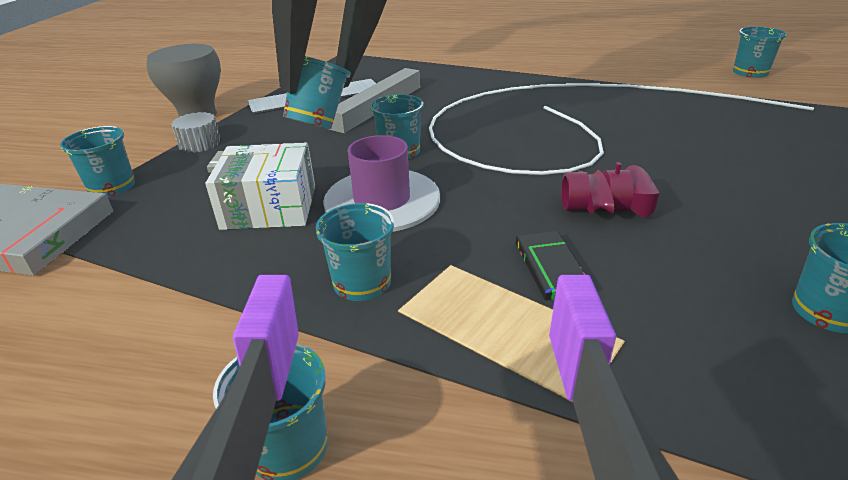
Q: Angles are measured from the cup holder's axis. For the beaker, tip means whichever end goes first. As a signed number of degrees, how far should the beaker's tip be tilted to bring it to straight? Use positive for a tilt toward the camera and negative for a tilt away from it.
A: -25°

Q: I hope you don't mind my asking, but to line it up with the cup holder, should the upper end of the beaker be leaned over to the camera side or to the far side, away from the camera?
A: Camera side

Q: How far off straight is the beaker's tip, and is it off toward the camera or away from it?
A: 25°, toward the camera

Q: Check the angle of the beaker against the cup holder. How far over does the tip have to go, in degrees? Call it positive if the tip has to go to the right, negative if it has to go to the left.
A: +21°

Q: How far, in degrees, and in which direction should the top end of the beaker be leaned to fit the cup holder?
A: 21° to the left

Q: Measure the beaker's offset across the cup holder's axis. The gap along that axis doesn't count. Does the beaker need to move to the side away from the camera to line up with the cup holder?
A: No

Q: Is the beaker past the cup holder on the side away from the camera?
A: Yes

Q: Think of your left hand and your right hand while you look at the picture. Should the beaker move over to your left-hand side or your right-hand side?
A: It should move over to the right-hand side.

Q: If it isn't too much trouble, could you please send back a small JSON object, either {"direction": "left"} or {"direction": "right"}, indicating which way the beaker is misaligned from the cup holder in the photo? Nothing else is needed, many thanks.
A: {"direction": "left"}
